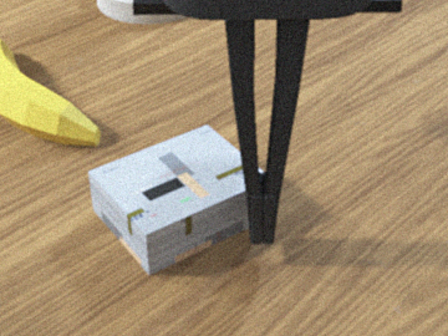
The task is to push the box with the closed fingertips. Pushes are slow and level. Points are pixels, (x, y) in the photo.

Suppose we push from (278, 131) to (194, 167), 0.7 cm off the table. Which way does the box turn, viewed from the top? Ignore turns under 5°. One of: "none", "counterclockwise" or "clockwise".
counterclockwise
